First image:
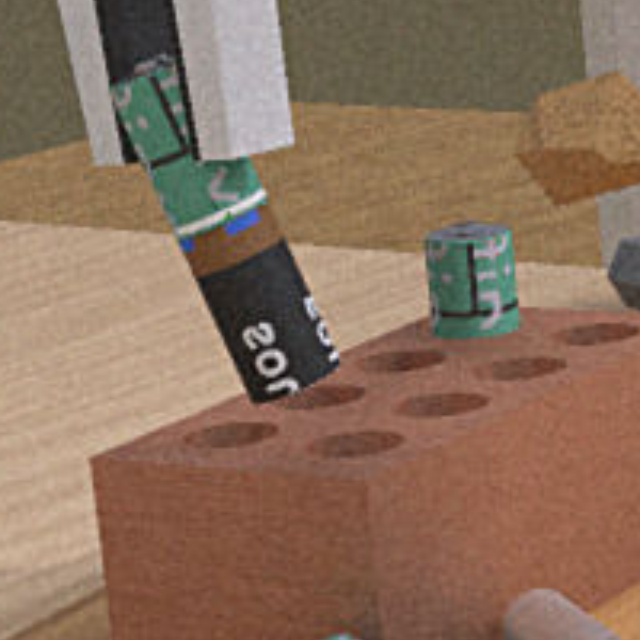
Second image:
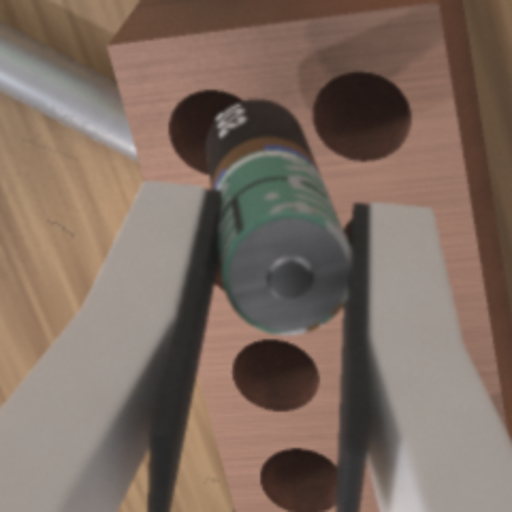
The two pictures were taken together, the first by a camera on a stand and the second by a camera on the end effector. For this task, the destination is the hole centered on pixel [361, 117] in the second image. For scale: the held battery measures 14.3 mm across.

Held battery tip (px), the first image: (297, 384)
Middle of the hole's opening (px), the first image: (230, 434)
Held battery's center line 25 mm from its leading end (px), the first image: (226, 227)
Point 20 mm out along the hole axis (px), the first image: (215, 303)
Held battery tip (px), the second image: (255, 146)
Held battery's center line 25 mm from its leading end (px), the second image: (270, 201)
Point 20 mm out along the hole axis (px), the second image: (345, 182)
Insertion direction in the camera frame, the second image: [0.15, -0.45, 0.88]
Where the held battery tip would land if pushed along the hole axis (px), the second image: (266, 119)
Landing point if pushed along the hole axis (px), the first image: (303, 443)
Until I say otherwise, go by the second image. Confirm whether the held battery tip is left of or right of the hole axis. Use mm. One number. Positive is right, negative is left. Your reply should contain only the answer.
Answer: -13.3
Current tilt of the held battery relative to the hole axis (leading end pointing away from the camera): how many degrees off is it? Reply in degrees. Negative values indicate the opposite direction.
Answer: 15
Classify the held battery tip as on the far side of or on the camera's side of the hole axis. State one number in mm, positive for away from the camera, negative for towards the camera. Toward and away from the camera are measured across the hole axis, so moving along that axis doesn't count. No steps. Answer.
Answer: 5.3
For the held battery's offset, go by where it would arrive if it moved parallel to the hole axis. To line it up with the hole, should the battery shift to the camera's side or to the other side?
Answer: the camera's side
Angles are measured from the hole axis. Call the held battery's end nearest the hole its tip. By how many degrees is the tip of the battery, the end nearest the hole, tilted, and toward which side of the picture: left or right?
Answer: 11° to the left
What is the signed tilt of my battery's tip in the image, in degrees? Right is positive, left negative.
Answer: -11°
